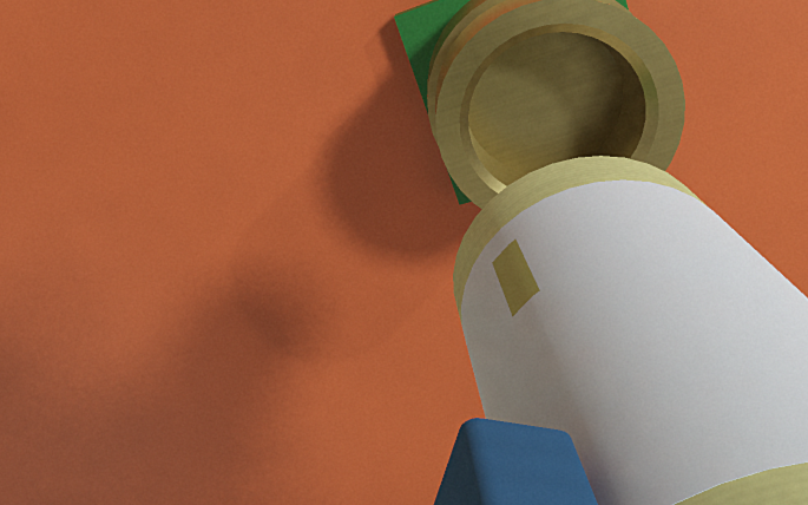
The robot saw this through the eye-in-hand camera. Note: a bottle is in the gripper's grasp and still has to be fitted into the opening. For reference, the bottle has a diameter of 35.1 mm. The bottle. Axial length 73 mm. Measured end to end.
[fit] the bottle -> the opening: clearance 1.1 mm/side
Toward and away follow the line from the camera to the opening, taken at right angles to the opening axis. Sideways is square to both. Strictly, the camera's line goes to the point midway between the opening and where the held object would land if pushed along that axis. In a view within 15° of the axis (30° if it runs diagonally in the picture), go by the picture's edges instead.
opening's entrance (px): (557, 120)
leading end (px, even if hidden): (577, 266)
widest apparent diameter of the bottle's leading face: 230 px
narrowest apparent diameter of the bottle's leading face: 185 px
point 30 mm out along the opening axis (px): (587, 163)
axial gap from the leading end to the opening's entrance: 57 mm
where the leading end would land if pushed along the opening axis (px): (524, 148)

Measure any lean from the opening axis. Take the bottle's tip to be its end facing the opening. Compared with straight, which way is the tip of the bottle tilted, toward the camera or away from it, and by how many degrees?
Toward the camera, 9°

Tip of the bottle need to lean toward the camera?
No

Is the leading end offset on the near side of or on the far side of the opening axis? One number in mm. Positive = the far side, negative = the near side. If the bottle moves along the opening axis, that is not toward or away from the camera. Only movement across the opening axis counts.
2

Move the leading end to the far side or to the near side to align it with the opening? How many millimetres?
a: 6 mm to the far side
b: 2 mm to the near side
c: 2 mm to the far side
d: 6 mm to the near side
b

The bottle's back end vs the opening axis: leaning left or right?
right

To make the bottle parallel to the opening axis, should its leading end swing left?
no
